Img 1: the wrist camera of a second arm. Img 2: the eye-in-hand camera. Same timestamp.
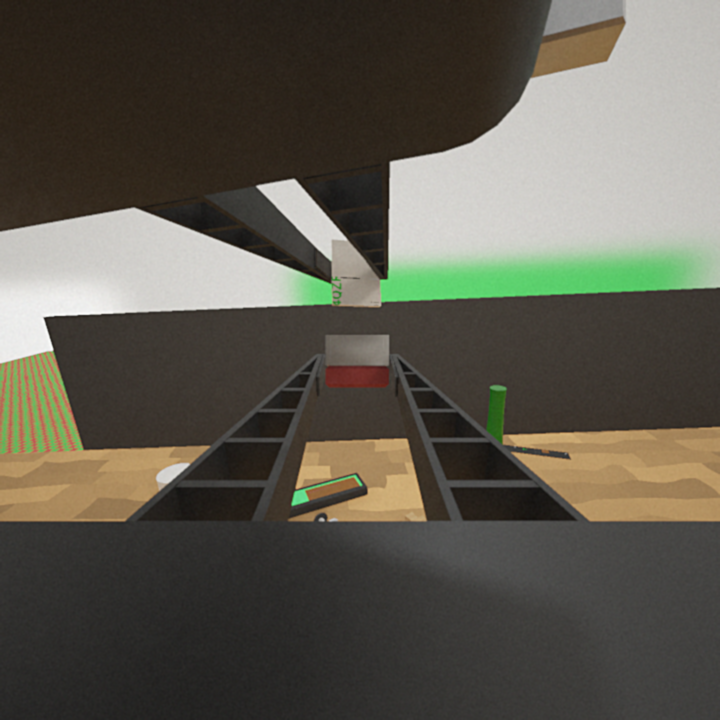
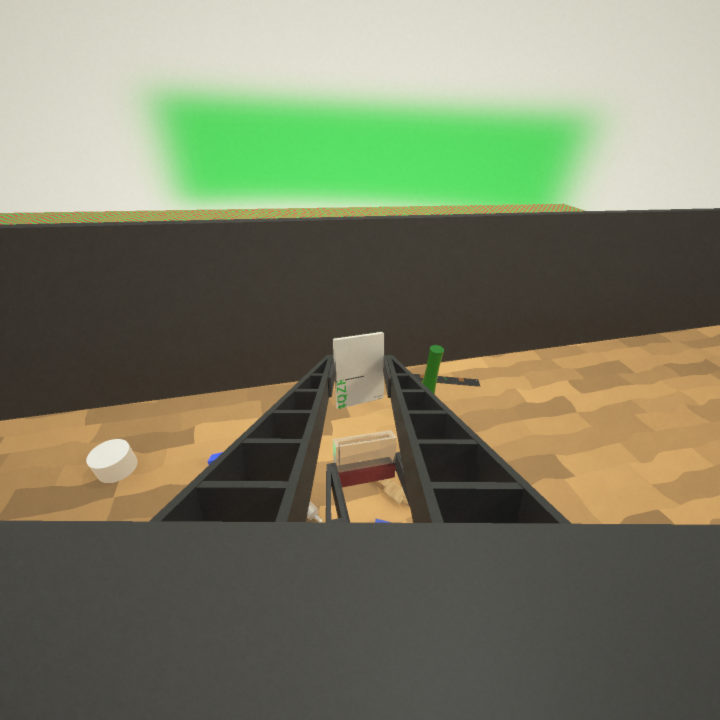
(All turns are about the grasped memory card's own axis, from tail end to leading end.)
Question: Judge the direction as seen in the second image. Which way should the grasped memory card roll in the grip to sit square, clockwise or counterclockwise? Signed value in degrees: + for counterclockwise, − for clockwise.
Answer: -27.9
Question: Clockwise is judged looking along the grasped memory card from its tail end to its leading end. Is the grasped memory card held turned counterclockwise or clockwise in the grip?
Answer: counterclockwise
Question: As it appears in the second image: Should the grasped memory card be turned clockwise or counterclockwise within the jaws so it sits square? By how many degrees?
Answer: clockwise, 27.9 degrees
